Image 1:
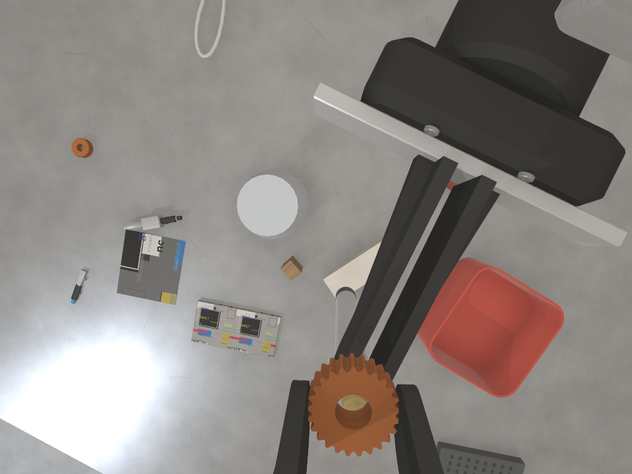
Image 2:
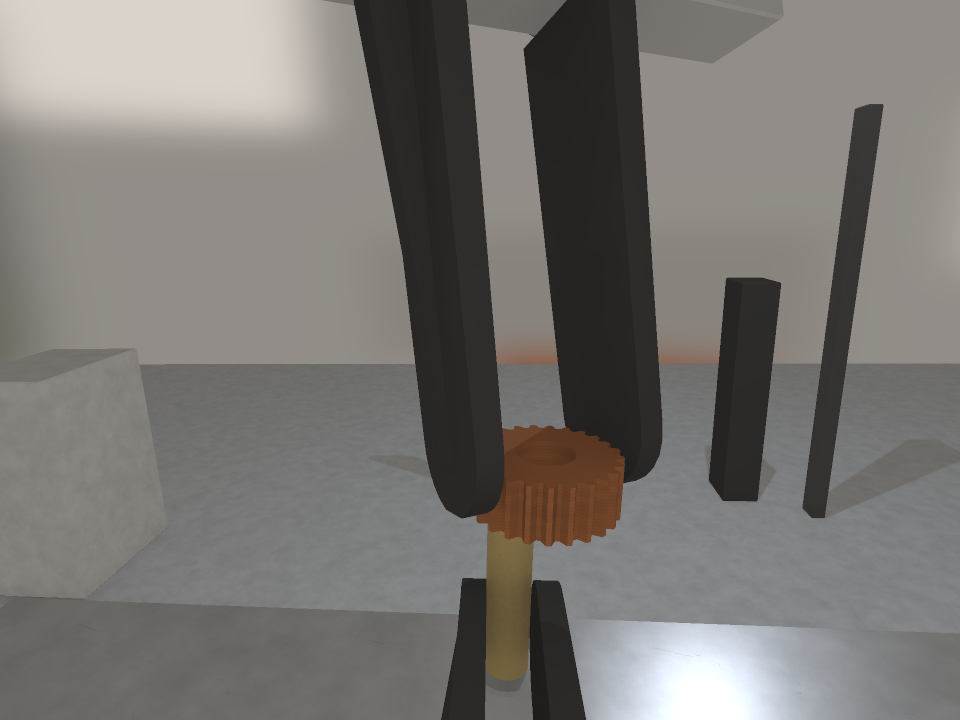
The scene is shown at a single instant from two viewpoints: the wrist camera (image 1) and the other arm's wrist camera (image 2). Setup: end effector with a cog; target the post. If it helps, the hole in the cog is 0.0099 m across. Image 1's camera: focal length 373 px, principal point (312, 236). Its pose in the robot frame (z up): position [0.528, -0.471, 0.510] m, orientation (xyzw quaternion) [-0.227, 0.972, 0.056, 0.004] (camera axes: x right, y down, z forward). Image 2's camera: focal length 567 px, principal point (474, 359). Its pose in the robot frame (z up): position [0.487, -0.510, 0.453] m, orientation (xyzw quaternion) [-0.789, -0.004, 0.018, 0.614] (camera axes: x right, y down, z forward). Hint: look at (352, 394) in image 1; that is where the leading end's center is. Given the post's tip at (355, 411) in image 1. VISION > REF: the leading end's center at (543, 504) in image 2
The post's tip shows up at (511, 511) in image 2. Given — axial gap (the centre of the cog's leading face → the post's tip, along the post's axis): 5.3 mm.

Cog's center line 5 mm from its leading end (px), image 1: (352, 403)
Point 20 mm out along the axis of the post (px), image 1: (359, 455)
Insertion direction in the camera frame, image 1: [0.07, -0.09, 0.99]
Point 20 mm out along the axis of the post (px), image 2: (514, 407)
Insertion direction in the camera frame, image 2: [-0.01, 0.97, 0.25]
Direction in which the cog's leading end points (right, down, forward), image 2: [-0.01, 0.97, 0.25]
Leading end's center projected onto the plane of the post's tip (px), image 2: (541, 532)
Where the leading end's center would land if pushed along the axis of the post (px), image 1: (351, 385)
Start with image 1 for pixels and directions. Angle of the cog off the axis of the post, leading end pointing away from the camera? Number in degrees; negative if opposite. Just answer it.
0
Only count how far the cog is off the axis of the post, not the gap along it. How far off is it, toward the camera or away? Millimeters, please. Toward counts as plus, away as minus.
+8.5 mm
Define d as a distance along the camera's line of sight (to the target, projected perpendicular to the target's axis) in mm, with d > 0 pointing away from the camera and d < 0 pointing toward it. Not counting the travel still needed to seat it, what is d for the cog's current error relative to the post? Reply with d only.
-8.5
